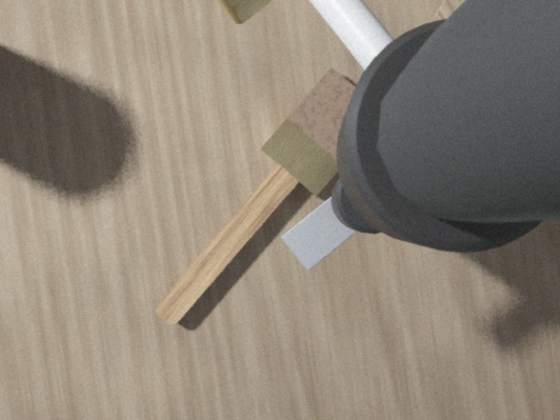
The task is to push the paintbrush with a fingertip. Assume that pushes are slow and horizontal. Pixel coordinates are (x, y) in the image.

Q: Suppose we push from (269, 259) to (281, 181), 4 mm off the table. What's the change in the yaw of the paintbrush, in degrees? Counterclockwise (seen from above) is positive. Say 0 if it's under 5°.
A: -10
